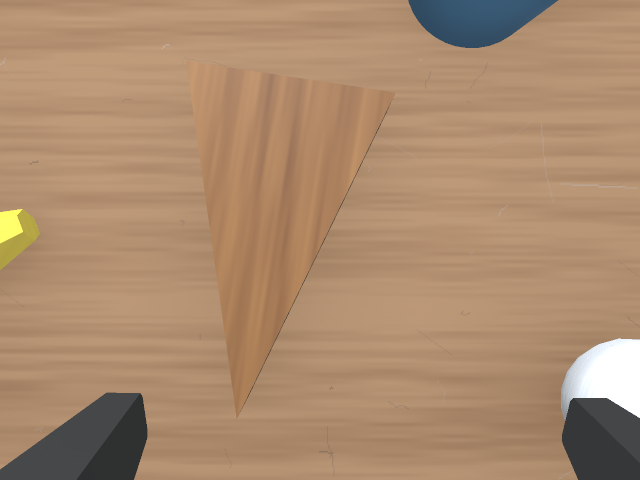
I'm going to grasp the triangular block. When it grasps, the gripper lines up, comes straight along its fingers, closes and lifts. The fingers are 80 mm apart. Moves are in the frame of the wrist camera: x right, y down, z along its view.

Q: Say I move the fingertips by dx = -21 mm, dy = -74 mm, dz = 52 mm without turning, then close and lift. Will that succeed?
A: No

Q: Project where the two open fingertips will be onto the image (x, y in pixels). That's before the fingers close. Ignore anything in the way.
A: (132, 99) and (407, 102)

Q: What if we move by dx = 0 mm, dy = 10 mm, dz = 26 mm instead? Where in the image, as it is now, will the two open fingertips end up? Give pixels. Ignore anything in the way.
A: (182, 418) and (513, 422)

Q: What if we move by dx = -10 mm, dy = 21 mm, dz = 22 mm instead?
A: (133, 471) and (476, 475)
